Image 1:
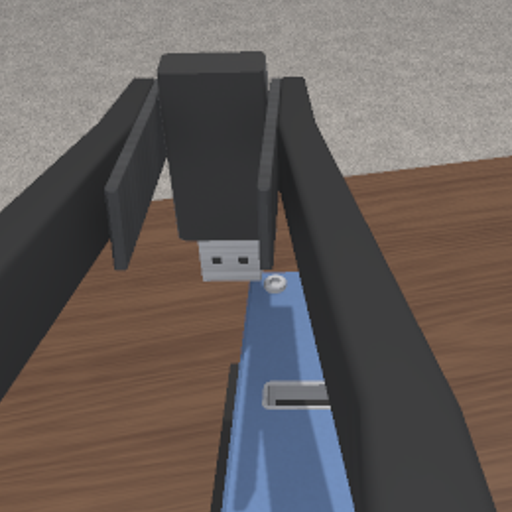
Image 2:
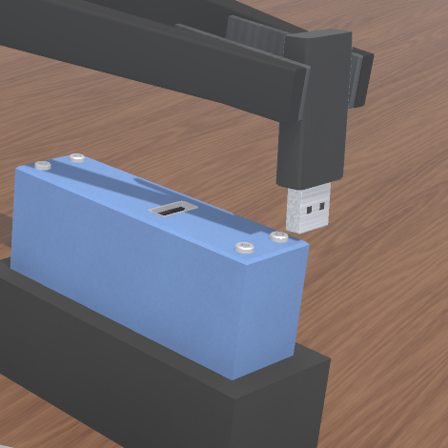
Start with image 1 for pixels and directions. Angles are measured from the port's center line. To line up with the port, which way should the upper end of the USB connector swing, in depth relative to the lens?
Away from the lens
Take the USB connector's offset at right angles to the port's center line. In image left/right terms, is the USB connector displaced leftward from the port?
Yes
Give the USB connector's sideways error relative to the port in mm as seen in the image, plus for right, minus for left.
-12 mm
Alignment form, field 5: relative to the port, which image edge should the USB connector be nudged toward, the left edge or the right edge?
Right edge
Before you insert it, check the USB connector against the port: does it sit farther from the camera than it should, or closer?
Farther
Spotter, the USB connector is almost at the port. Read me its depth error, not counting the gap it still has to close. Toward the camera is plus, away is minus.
-33 mm
